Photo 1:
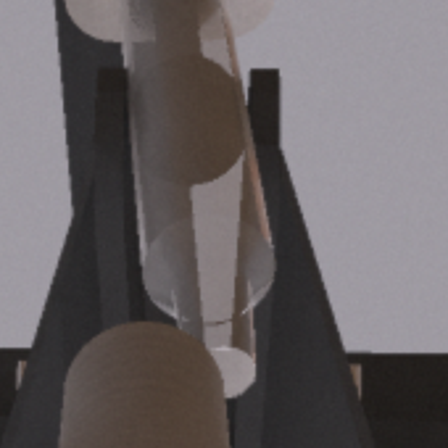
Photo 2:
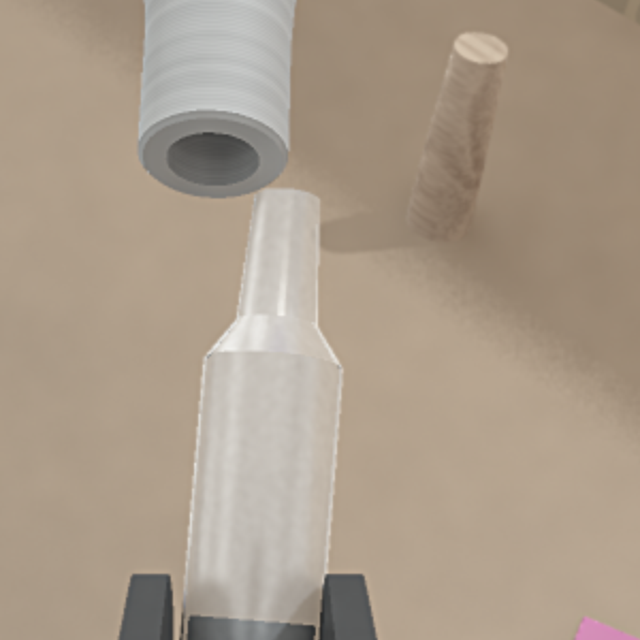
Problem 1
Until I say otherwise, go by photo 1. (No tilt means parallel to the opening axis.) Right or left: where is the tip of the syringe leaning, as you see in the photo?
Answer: right
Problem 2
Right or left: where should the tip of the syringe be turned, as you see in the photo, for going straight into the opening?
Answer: left
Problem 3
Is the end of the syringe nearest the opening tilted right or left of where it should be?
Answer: right
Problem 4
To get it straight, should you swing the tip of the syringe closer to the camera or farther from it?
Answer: closer
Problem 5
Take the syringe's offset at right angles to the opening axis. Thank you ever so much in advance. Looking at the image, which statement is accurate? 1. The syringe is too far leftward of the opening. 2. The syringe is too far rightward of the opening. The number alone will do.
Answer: 2
